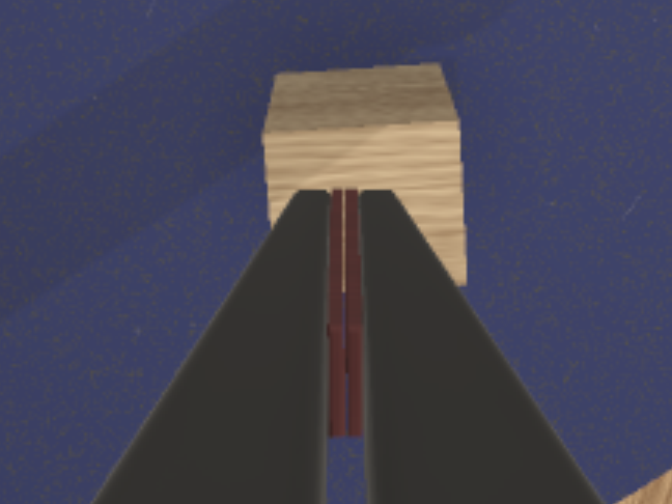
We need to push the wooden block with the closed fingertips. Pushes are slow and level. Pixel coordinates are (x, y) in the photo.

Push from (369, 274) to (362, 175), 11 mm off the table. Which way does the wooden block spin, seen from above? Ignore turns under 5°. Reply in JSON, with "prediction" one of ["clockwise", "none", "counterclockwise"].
{"prediction": "none"}
